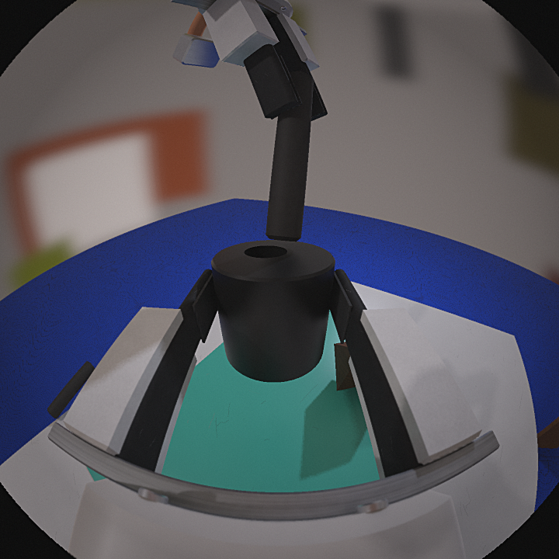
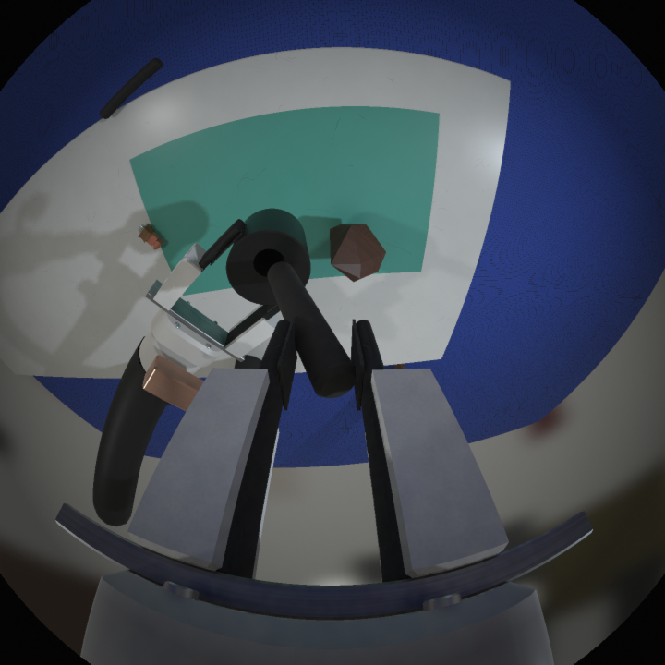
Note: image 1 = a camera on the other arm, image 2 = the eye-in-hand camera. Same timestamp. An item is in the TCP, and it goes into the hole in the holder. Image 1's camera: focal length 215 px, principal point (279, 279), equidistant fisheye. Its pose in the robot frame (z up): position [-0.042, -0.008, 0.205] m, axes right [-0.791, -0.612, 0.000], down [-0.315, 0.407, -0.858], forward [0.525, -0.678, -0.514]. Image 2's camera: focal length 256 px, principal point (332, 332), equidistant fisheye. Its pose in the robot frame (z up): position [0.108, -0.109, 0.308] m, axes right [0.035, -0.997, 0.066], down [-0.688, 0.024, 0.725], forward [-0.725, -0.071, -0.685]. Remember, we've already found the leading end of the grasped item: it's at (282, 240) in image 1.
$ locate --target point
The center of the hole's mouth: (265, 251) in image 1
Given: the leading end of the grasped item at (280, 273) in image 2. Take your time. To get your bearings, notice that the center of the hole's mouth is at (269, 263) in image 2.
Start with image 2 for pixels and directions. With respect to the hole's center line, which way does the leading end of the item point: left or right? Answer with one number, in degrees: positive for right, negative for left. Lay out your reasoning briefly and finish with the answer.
Leading end at (280, 273)
50 mm back along its center line: (301, 314)
If it were straight, that would be at (279, 322)
The difference has a component of 20.9 px right
At about 2.02 px/mm, that's 20.9 / 2.02 = 10.3 mm
Its rear end leans asin(10.3 / 50) = 12° that way, so its leading end points left
Answer: -12
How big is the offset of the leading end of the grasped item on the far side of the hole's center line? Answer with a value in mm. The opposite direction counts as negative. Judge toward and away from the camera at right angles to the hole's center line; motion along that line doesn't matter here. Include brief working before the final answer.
Image 2: leading end at (280, 273), hole at (269, 263)
Image 1: leading end at (282, 240), hole at (265, 251)
Let g be the gap along the axis, d the offset away from image 2's camera, and s the offset to the right in image 2
s ≈ 7.6 mm
In image 2 it looks 5.7 mm out along the axis: 0.45 g + 0.89 d - 0.04 s = 5.7
In image 1 it looks 5.2 mm out along the axis: 0.96 g - 0.22 d + 0.19 s = 5.2
Solving: g = 4.9 mm, d = 4.3 mm
Answer: 4.3
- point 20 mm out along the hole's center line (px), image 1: (265, 210)
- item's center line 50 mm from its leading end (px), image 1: (292, 144)
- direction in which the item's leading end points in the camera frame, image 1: [-0.09, 0.97, 0.21]
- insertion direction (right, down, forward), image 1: [0.00, 0.91, 0.41]
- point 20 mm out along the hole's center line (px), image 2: (267, 278)
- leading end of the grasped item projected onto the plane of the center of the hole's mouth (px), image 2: (280, 269)
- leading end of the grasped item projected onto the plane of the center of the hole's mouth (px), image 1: (282, 249)
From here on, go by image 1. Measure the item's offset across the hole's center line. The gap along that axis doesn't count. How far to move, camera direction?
2.0 mm toward the camera.
